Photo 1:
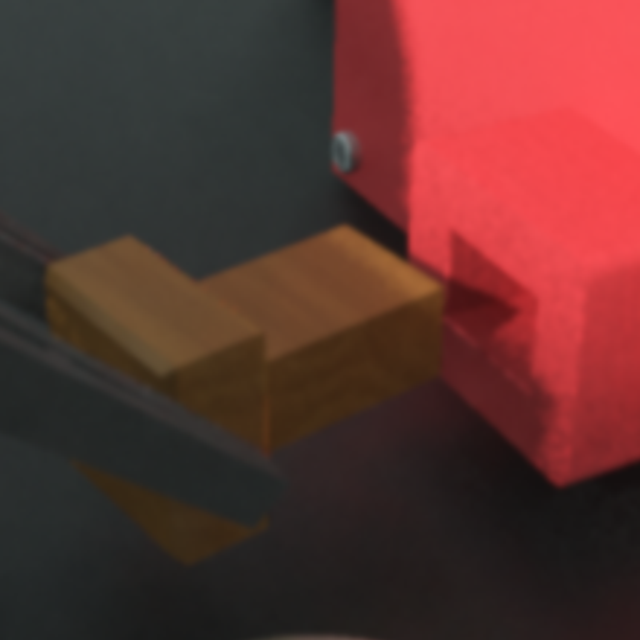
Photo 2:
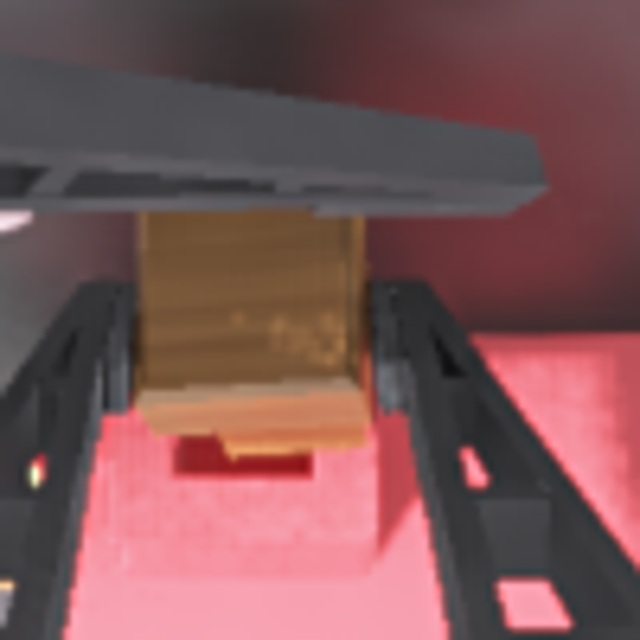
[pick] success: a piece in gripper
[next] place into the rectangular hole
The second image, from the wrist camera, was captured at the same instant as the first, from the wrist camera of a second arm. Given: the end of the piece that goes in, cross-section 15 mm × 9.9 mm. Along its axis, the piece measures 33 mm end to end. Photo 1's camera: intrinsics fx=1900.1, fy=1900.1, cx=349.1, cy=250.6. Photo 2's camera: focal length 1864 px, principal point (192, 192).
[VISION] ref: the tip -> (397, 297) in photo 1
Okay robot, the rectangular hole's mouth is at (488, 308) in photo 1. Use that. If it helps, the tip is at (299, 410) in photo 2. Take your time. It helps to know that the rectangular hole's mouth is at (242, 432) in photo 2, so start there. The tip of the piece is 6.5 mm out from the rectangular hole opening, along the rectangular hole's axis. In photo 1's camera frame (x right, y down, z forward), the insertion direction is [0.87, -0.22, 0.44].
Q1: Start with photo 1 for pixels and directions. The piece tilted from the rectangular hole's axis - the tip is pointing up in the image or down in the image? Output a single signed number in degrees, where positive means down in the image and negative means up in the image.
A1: -6
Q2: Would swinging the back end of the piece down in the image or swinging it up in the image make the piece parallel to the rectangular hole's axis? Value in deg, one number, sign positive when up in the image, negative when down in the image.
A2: 6
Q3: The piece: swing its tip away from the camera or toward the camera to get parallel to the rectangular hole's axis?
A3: toward
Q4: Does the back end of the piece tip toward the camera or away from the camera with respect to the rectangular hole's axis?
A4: toward
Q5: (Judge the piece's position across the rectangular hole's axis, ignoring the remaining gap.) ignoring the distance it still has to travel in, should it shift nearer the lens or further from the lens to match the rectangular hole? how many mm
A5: nearer the lens, 5.3 mm
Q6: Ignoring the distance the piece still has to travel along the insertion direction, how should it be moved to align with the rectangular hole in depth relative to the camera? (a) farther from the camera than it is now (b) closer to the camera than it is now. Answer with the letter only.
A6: b
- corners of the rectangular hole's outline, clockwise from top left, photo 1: (449, 227), (537, 299), (529, 392), (444, 317)
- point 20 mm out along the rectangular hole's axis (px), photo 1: (306, 359)
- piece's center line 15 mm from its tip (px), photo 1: (273, 348)
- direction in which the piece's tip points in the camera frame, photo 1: [0.79, -0.31, 0.53]
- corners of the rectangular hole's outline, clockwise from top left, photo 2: (174, 389), (310, 387), (312, 476), (173, 477)
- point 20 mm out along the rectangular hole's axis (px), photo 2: (236, 371)
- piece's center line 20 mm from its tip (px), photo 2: (267, 342)
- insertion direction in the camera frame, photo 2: [0.06, 0.43, 0.90]
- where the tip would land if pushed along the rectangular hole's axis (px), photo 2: (299, 429)
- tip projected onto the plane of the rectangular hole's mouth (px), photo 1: (453, 281)
